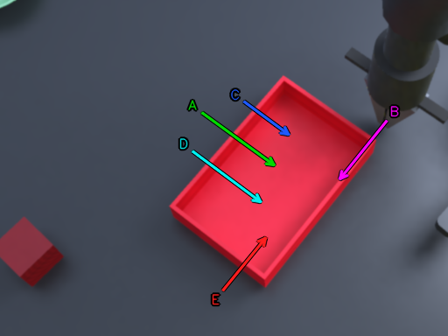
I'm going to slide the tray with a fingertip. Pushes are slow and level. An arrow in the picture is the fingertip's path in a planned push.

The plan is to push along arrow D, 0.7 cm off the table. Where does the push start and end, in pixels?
From (193, 151) to (260, 201)

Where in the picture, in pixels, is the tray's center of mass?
(274, 180)

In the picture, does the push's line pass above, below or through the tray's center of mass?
Below it

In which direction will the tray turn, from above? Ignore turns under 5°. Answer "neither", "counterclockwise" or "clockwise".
counterclockwise
